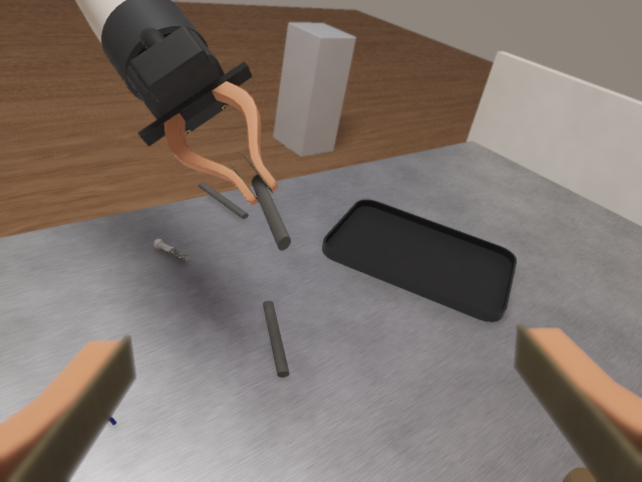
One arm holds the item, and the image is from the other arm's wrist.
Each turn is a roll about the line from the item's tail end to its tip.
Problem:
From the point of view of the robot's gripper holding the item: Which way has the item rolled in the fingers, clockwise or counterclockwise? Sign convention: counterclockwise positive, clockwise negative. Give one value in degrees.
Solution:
-31
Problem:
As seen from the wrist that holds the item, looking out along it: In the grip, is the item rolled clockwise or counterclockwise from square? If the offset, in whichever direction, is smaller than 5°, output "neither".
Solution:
clockwise
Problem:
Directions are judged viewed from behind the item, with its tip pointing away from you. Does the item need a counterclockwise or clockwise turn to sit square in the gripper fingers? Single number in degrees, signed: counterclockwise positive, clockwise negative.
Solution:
+31
